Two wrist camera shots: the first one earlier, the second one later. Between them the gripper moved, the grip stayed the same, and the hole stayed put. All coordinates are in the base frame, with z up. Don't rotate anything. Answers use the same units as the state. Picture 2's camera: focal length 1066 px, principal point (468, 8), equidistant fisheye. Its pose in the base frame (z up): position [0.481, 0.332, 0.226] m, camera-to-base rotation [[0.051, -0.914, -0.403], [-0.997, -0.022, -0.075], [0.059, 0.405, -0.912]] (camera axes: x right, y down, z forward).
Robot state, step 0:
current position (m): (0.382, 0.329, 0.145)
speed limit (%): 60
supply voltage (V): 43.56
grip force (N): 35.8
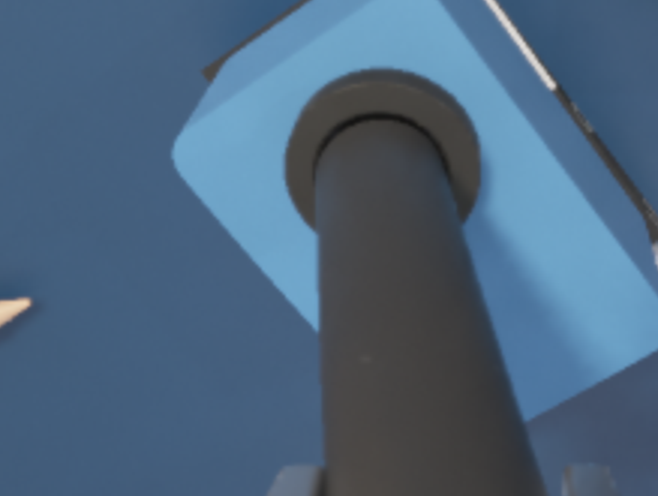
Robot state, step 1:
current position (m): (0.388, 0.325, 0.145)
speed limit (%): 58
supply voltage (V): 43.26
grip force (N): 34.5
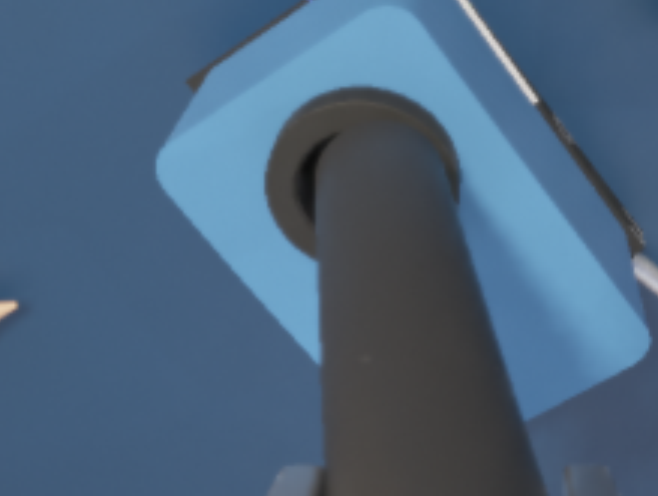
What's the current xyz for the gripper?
(0.388, 0.325, 0.145)
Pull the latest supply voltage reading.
43.26 V
